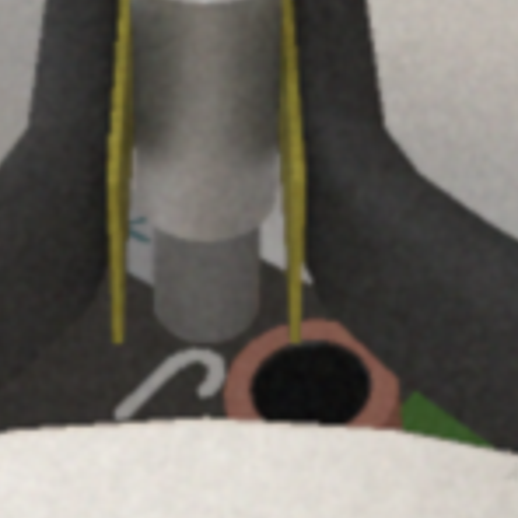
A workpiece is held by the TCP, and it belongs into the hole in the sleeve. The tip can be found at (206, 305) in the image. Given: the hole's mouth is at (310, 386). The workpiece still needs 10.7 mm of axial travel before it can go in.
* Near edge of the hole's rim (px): (319, 432)
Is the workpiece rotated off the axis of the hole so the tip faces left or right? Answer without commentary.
Left
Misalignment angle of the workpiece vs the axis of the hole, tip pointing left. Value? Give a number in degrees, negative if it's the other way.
7
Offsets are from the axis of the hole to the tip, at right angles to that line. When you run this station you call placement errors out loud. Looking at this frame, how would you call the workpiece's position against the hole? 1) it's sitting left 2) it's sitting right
1
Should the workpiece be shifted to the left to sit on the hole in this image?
No
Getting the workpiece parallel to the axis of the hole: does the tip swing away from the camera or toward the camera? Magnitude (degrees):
Away, 1°
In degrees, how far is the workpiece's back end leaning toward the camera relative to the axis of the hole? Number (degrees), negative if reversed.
-1
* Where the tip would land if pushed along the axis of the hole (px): (221, 398)
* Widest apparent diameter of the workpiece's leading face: 100 px
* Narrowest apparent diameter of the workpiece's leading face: 72 px
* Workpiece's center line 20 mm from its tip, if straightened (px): (174, 115)
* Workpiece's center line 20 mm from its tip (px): (206, 110)
